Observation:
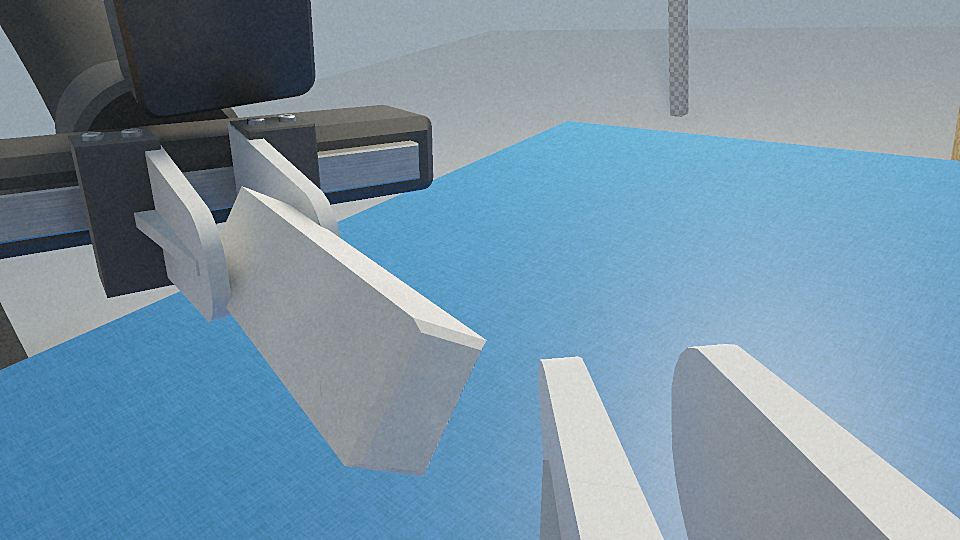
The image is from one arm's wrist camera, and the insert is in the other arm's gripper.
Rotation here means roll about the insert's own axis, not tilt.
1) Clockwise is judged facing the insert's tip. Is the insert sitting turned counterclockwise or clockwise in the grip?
Clockwise

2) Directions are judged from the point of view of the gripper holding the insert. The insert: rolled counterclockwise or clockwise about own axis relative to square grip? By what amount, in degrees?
Counterclockwise, 30.1°
